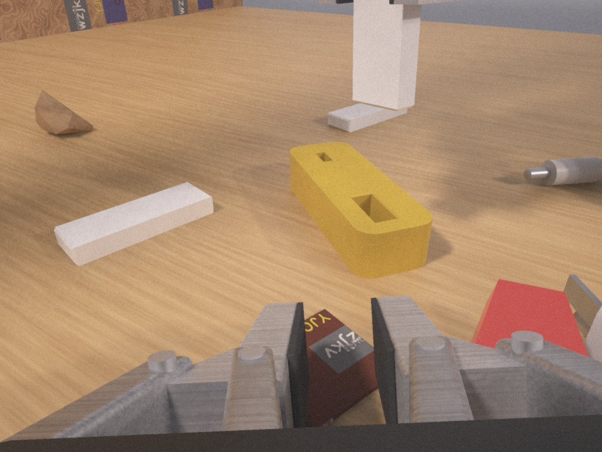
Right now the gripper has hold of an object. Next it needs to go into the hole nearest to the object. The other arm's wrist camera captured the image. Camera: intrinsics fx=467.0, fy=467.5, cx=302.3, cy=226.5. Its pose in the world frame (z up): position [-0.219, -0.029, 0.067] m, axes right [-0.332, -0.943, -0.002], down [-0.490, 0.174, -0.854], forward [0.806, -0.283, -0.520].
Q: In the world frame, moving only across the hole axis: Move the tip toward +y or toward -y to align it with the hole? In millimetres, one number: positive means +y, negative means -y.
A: +0.8
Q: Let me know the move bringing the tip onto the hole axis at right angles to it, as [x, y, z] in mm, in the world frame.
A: [-1.4, 0.8, 0.0]
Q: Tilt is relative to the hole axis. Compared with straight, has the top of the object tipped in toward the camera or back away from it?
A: It has tipped 3 degrees back away from the camera.
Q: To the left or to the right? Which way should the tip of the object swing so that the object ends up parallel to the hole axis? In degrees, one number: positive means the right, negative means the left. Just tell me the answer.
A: -3
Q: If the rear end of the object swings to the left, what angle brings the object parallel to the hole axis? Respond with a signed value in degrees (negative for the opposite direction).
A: -3
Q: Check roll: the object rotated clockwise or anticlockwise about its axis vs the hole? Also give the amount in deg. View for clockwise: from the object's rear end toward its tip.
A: anticlockwise, 20°
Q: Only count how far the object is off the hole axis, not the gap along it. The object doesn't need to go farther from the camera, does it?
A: No, it doesn't.
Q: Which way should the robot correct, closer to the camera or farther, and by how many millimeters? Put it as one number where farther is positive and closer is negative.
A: -1.6 mm
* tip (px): (382, 104)
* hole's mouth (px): (373, 206)
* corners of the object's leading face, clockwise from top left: (356, 102), (369, 99), (410, 107), (397, 111)
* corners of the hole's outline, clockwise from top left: (351, 196), (371, 192), (397, 217), (375, 221)
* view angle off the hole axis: 62°
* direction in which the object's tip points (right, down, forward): [0.04, 0.88, 0.47]
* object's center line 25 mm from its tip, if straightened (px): (389, 18)
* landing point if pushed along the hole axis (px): (373, 204)
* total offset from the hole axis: 1.6 mm
